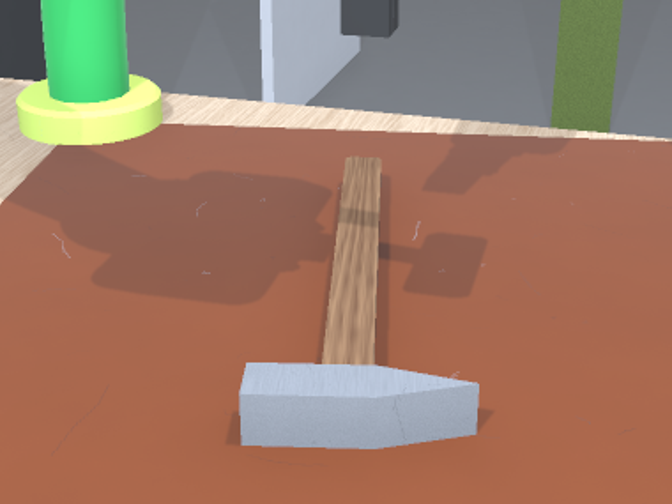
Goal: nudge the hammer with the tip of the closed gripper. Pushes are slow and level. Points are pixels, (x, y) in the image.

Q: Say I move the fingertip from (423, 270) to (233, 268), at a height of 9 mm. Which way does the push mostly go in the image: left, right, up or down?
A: left

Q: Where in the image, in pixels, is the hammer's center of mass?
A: (340, 378)

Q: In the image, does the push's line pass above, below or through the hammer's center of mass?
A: Above it

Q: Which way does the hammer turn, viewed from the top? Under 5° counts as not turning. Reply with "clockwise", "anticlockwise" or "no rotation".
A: anticlockwise
